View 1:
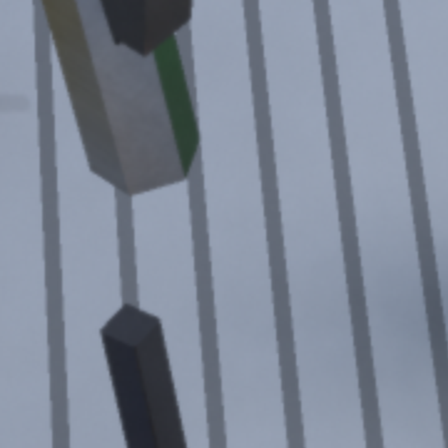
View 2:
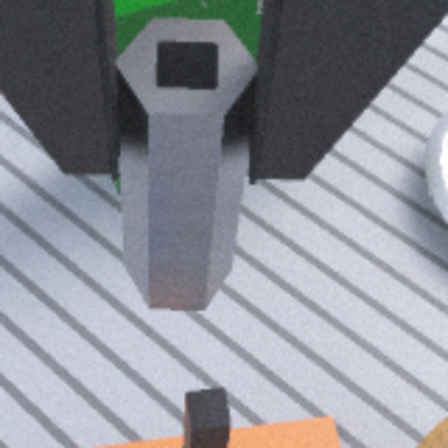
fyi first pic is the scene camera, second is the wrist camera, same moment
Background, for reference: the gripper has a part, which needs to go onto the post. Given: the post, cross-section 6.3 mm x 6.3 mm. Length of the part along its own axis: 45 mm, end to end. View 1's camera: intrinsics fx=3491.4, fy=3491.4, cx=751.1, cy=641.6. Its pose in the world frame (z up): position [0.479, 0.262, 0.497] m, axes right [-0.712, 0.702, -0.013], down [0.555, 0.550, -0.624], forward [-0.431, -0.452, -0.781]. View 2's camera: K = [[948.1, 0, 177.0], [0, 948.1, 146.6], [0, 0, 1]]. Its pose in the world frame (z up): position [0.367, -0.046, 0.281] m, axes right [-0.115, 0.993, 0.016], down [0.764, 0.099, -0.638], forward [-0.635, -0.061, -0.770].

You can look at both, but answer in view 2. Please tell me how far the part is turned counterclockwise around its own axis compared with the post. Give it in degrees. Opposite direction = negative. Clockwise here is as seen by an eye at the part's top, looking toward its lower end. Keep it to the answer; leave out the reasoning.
-10
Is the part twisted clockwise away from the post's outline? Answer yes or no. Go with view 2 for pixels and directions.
Yes
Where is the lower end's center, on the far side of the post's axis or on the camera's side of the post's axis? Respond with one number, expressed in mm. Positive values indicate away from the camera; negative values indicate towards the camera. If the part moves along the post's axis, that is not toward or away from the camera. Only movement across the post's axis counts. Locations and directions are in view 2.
12.0
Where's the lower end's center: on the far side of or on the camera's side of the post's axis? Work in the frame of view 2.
Far side
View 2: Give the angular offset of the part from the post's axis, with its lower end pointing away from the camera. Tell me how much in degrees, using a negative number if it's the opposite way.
3
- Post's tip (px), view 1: (130, 325)
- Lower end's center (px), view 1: (145, 156)
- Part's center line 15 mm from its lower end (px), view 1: (125, 78)
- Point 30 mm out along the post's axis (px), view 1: (96, 169)
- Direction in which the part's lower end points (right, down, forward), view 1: [0.05, 0.59, 0.81]
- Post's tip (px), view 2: (208, 408)
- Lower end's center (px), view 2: (178, 268)
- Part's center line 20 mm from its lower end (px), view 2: (181, 193)
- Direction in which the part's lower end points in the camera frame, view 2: [-0.02, 0.59, 0.81]
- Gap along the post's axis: 20.3 mm
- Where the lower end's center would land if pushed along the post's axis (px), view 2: (176, 336)
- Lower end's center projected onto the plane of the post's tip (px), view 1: (167, 260)
